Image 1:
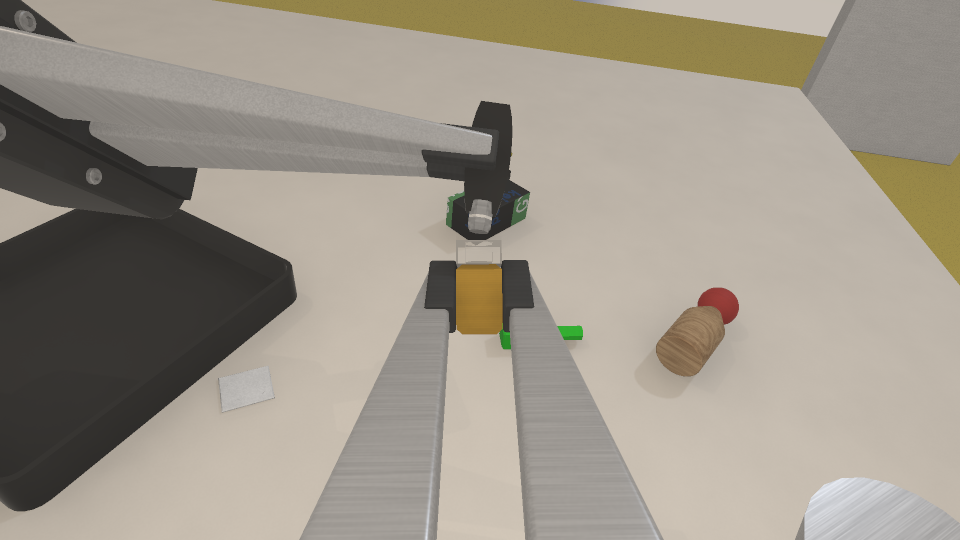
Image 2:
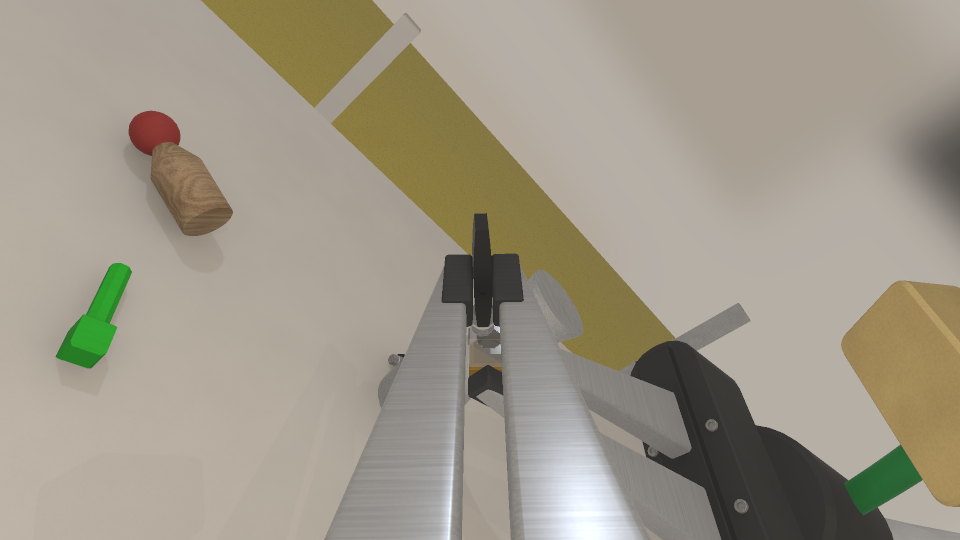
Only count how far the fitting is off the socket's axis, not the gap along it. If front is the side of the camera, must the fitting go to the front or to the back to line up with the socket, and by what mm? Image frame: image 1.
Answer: To the front, 1.9 mm.
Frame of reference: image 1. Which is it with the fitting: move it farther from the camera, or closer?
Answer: Move it closer to the camera, 1.9 mm.
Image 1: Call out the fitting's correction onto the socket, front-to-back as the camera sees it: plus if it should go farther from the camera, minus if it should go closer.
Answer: -1.9 mm
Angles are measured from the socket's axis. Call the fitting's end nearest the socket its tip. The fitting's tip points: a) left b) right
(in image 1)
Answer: a
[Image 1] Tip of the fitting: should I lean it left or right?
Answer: Right.
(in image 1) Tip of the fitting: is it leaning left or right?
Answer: Left.
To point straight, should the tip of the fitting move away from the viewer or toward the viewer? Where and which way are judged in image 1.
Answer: away
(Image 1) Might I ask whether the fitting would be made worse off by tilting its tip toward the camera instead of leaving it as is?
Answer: Yes
